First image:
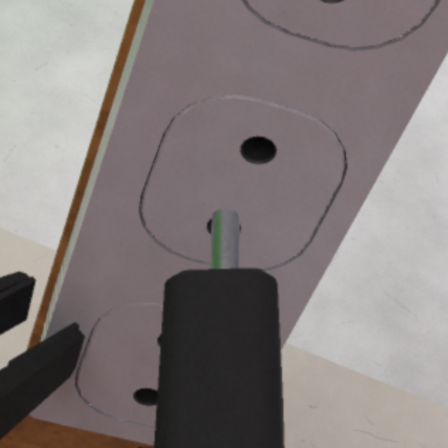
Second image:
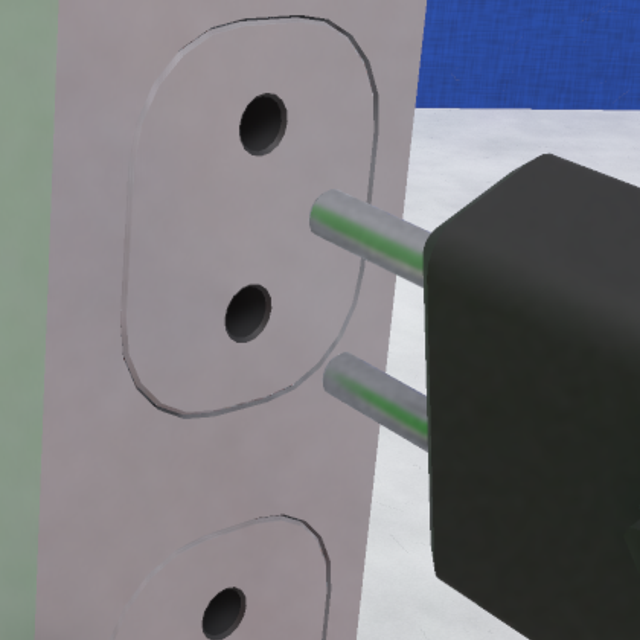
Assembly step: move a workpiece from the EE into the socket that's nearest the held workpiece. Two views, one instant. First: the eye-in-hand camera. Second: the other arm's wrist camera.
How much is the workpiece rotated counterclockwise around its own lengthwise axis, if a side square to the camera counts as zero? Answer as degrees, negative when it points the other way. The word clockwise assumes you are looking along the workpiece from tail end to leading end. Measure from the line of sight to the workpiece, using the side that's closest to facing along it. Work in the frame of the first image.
4
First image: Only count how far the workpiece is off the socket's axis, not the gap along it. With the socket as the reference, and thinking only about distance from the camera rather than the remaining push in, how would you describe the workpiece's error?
Further from the camera than the target
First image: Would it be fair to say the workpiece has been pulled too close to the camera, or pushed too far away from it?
pushed
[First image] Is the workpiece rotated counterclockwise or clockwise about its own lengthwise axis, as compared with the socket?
counterclockwise
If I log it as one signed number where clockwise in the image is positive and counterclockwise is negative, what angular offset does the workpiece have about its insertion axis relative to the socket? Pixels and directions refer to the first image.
-21°
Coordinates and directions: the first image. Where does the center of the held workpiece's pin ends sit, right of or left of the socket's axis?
left
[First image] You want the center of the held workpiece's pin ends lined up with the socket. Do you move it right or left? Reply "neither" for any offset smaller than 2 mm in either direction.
neither
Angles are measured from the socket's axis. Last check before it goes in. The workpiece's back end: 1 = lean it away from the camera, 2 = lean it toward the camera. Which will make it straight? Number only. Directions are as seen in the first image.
2
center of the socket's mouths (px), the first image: (240, 190)
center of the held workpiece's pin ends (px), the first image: (229, 249)
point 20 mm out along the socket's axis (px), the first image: (234, 277)
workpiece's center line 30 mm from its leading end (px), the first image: (227, 420)
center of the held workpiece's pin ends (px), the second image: (328, 293)
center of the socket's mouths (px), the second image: (255, 221)
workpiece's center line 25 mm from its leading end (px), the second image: (571, 422)
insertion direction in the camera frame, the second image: [-0.55, -0.24, 0.80]
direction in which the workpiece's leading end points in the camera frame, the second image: [-0.62, -0.35, 0.70]
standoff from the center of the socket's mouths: 10.3 mm
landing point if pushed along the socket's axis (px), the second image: (252, 261)
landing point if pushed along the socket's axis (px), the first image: (232, 206)
